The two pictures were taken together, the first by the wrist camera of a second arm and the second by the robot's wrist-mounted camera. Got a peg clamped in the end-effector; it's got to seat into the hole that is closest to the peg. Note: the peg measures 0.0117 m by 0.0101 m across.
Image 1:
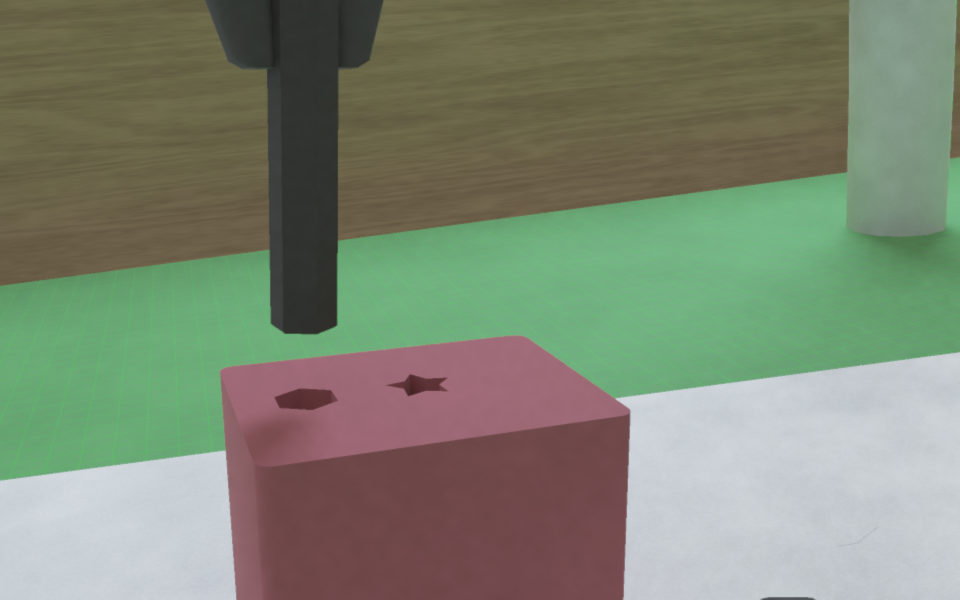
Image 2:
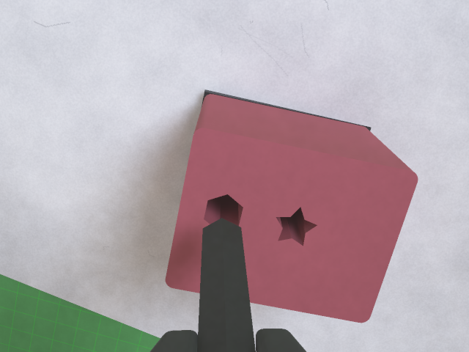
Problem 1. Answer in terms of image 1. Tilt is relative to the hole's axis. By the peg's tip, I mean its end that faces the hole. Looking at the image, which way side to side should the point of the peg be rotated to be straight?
Right
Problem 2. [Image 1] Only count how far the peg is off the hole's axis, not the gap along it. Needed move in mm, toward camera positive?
-1.0 mm
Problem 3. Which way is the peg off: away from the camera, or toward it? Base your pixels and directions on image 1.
toward
